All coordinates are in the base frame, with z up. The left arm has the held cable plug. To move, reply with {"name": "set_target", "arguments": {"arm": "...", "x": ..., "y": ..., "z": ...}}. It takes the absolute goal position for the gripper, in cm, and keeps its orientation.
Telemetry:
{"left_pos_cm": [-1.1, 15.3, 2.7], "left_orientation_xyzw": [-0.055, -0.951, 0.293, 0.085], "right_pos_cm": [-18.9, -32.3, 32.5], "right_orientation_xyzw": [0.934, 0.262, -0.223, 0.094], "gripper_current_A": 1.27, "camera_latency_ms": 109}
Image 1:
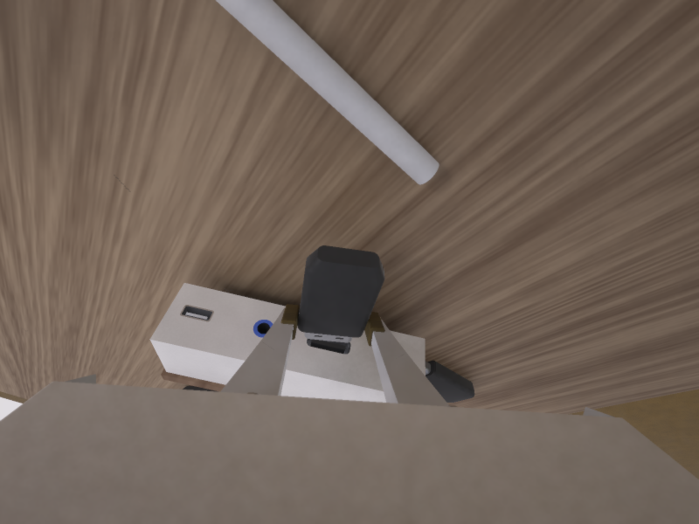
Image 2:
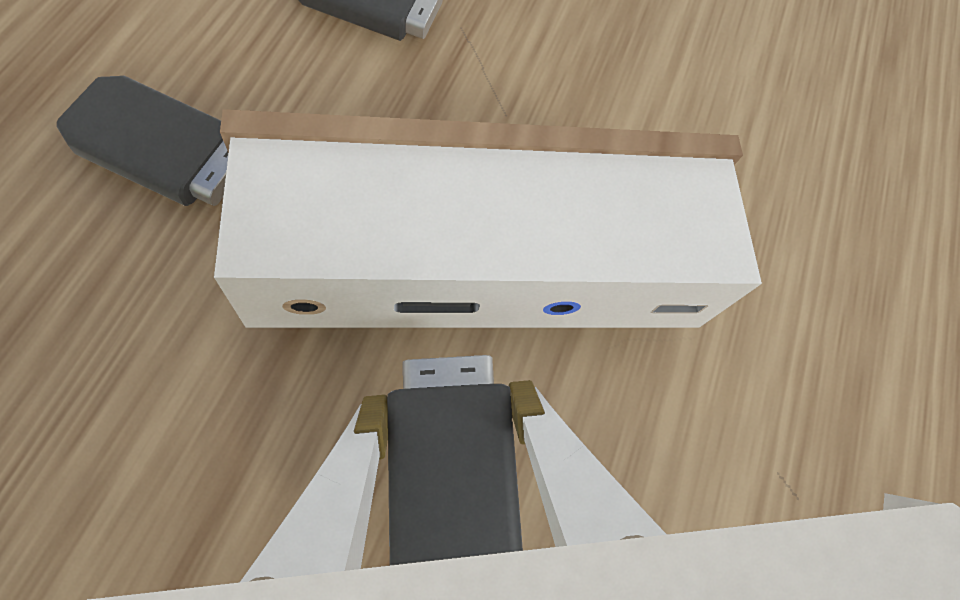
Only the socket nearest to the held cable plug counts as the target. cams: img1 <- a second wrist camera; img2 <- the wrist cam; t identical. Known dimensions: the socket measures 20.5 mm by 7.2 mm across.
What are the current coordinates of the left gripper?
[-1.1, 15.3, 2.7]
